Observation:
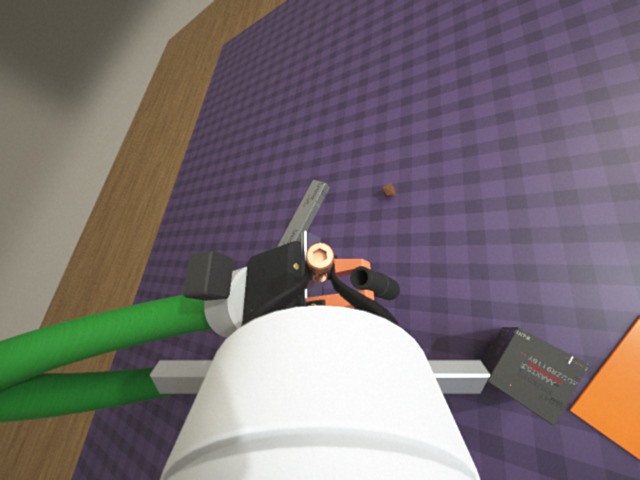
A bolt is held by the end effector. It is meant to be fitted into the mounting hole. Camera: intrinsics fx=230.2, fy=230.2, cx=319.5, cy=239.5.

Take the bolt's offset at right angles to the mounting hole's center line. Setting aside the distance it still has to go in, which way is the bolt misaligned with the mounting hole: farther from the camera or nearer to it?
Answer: Farther

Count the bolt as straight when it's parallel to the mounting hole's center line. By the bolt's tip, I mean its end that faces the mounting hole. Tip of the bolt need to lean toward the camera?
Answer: Yes

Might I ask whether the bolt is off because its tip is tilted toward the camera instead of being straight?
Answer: No

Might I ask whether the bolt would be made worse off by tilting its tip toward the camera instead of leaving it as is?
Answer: No

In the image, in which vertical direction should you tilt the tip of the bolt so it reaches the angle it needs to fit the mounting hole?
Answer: Up
